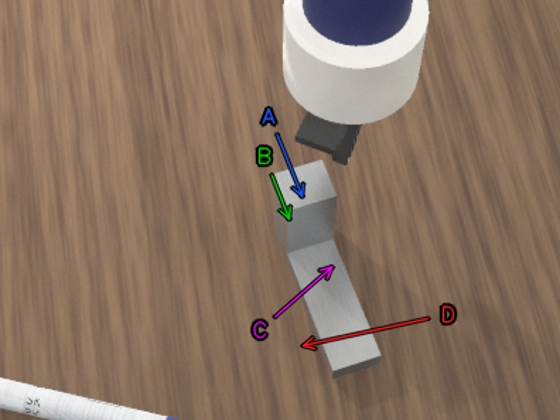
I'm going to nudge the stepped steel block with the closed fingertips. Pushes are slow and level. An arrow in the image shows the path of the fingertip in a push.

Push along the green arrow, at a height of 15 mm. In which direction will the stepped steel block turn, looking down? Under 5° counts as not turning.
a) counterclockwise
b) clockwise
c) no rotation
c
